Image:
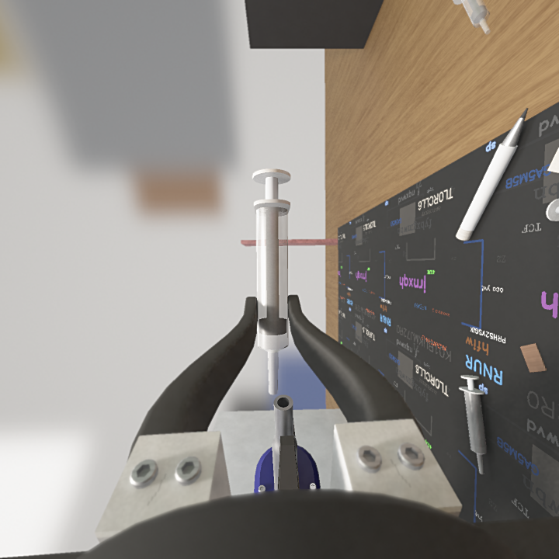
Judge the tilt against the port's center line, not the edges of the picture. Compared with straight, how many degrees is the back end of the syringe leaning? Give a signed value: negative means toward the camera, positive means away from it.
+21°
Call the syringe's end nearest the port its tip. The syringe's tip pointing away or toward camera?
toward
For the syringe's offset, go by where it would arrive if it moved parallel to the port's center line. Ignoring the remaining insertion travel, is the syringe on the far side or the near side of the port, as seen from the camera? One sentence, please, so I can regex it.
It is on the far side.
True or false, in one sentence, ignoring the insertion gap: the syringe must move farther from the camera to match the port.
False, it must not move farther from the camera.
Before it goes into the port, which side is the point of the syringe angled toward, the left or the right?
It's angled toward the left.
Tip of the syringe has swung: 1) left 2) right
1
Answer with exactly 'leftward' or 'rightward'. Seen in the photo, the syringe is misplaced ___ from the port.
leftward
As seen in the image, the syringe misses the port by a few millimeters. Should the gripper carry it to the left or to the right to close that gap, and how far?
To the right, 5 mm
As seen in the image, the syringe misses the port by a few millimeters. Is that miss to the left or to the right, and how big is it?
To the left, 5 mm
